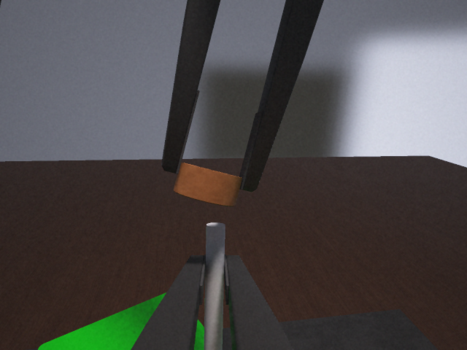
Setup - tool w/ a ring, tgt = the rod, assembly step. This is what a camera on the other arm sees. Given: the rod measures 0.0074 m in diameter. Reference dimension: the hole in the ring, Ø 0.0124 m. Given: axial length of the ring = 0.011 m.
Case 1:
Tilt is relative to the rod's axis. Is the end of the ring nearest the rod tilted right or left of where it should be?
left
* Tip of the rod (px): (215, 224)
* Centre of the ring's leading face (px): (204, 198)
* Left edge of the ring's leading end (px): (173, 190)
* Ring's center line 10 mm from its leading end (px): (210, 172)
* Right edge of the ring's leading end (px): (234, 205)
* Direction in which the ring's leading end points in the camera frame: [-0.25, 0.97, 0.01]
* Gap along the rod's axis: 10.5 mm
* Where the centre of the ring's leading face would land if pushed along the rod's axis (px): (203, 225)
